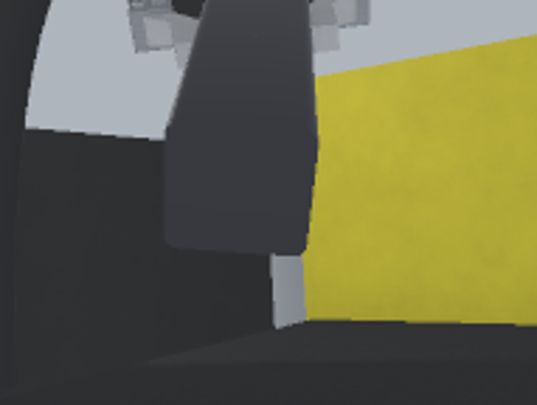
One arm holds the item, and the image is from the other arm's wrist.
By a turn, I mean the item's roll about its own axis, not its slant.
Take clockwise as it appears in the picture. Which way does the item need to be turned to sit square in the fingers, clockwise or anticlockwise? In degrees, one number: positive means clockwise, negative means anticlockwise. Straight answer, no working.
-9
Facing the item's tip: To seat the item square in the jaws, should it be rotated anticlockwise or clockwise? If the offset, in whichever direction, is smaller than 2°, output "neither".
Anticlockwise
